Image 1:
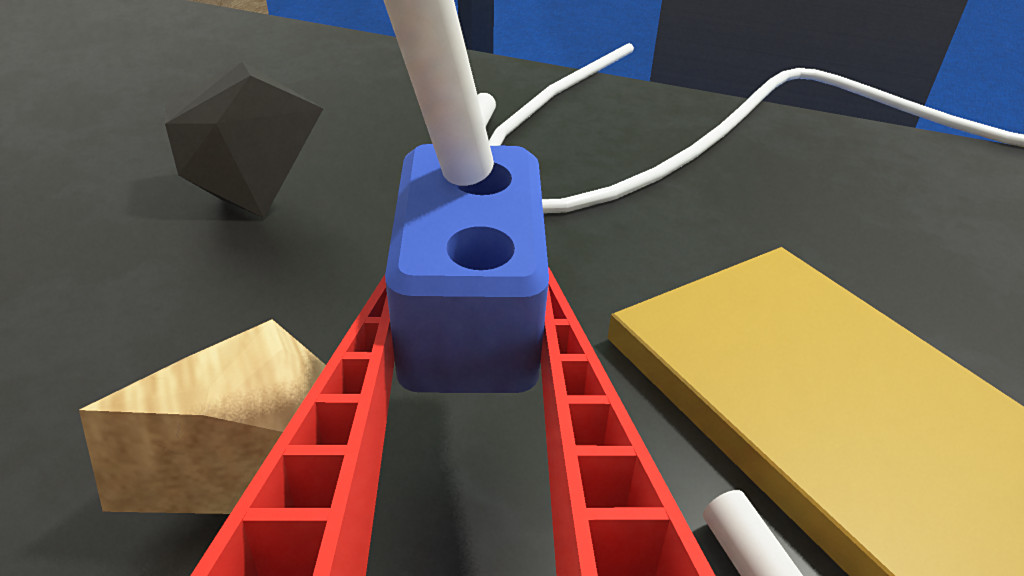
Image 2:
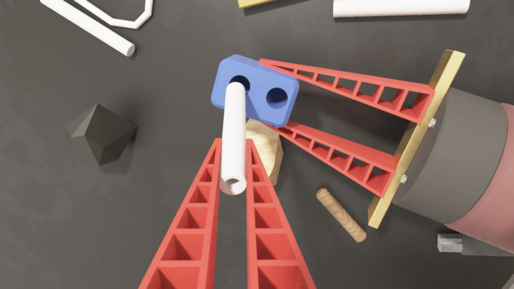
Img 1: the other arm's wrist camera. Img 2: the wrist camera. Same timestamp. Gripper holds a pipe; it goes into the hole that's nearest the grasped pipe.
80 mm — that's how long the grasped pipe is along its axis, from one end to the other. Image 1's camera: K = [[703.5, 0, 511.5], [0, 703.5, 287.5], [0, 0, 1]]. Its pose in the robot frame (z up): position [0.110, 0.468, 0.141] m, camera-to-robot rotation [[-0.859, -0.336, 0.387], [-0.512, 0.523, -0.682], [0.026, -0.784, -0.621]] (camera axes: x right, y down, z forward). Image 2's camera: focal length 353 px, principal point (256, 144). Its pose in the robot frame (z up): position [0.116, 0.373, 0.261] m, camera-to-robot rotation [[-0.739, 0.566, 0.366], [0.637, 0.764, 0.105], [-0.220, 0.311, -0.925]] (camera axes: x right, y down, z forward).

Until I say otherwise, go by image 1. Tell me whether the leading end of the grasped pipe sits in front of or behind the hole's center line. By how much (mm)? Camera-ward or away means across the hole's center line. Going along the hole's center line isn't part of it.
Behind, 1.1 mm
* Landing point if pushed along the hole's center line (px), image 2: (236, 90)
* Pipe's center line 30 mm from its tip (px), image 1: (431, 41)
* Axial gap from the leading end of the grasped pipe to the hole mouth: 2.1 mm
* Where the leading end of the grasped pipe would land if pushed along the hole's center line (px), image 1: (467, 174)
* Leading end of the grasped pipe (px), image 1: (467, 165)
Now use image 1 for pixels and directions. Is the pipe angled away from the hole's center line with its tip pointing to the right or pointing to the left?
Right
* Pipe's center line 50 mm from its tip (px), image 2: (234, 140)
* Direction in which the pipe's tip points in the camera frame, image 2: [-0.04, -0.56, 0.83]
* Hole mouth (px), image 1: (481, 177)
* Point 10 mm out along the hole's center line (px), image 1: (482, 133)
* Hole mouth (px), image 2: (239, 86)
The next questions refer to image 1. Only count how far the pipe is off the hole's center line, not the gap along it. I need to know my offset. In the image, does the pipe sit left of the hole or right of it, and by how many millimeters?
Left of it, 2.8 mm
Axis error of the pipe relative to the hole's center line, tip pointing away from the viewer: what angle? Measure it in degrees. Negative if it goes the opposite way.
13.6
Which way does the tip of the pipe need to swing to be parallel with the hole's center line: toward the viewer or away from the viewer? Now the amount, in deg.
Toward, 13.6 degrees
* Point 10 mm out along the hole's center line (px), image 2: (236, 89)
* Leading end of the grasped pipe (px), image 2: (235, 91)
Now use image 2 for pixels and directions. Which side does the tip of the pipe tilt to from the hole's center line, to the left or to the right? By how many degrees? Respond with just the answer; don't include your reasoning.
Left, 9.7 degrees
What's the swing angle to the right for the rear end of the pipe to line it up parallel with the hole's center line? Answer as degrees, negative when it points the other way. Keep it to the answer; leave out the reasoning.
-9.7
